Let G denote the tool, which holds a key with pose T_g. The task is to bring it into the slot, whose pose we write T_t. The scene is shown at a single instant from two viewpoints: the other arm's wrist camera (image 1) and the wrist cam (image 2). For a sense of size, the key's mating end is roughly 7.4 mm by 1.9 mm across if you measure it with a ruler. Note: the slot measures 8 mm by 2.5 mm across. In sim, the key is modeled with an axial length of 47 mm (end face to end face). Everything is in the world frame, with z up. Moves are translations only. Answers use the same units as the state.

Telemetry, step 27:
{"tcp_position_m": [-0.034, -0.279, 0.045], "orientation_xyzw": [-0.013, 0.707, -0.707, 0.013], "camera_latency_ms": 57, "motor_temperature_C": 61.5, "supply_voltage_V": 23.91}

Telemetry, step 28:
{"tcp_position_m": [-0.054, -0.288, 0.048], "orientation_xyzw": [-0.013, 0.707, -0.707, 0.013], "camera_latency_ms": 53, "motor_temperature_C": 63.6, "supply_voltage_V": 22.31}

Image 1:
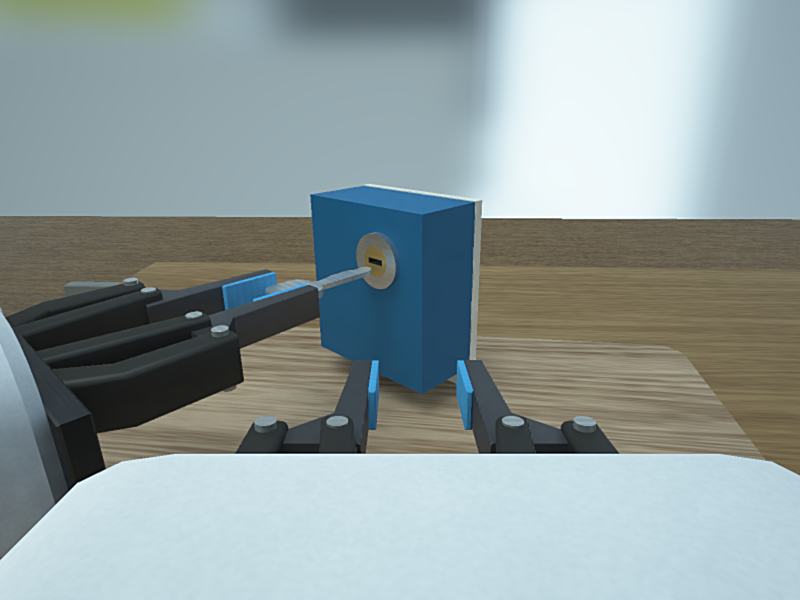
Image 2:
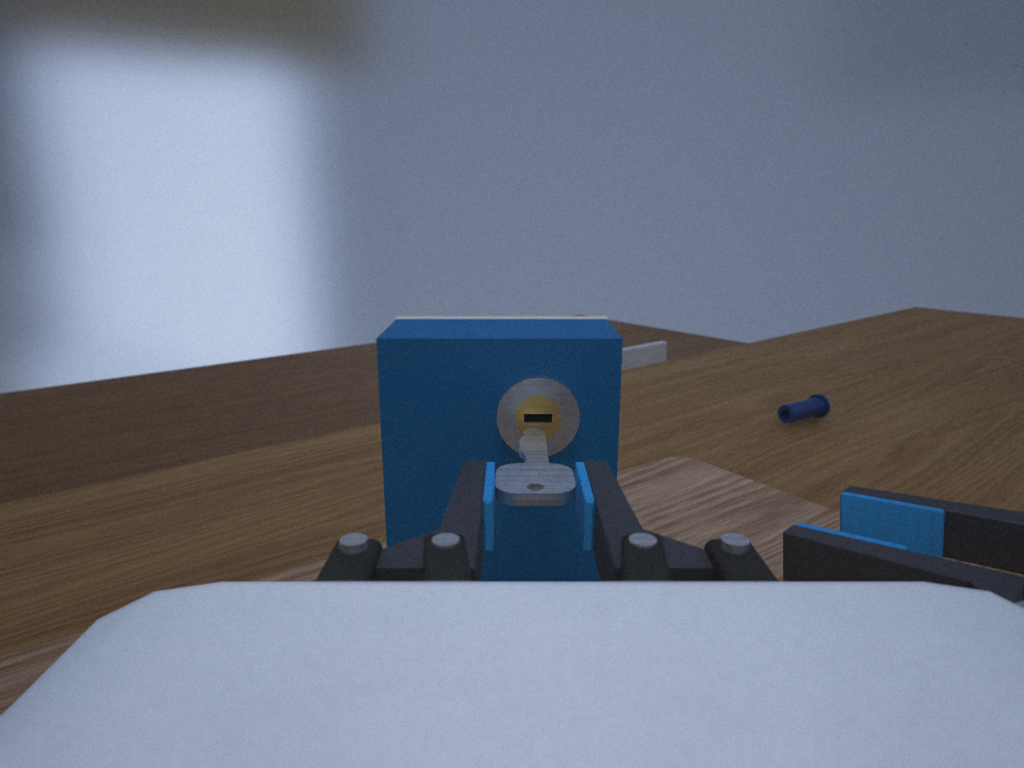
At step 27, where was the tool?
[-0.034, -0.279, 0.045]
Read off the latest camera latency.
53 ms
